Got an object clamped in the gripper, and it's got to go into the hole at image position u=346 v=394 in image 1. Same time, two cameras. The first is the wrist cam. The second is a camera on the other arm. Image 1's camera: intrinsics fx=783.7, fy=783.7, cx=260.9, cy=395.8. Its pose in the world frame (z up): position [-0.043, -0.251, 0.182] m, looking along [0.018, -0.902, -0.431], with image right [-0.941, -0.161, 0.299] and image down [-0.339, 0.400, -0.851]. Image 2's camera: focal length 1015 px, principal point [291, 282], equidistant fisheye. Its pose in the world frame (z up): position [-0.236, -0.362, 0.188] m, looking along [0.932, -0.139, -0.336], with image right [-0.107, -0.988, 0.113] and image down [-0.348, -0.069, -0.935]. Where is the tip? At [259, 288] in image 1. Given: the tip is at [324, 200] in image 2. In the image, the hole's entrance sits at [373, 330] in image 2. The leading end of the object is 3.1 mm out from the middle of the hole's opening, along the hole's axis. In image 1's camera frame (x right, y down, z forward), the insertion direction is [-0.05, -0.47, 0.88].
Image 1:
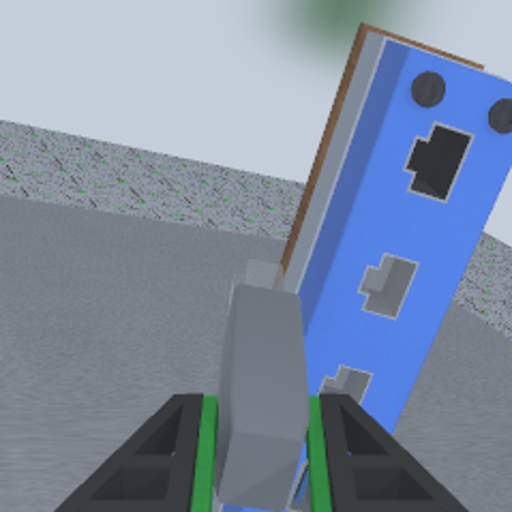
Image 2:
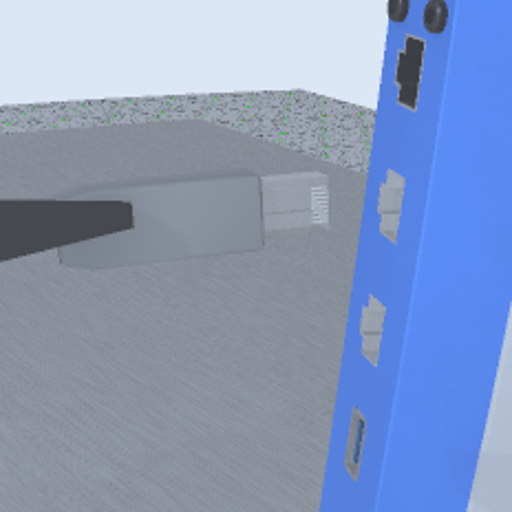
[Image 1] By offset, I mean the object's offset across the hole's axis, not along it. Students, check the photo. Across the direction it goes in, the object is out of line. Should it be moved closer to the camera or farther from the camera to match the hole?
Farther

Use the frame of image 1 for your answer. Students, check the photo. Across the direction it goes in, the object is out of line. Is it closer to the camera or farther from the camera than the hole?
Closer

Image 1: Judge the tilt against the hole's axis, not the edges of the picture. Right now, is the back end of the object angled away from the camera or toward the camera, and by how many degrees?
Away from the camera, 6 degrees

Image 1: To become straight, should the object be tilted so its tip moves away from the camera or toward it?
It should be tilted so its tip moves away from the camera.

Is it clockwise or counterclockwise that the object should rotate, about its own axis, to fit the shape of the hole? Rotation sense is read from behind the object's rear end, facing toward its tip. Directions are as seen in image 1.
Clockwise
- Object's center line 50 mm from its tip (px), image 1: [259, 446]
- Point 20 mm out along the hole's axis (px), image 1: [361, 442]
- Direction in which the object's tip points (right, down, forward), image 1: [0.00, -0.56, 0.83]
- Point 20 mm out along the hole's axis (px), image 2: [276, 333]
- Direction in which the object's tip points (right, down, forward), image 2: [0.95, -0.12, 0.29]
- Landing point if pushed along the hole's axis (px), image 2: [338, 201]
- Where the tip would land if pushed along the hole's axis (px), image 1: [259, 283]

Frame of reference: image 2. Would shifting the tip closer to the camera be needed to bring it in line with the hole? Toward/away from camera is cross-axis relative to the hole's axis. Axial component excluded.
Yes

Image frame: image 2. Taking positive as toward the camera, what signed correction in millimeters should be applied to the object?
+18 mm
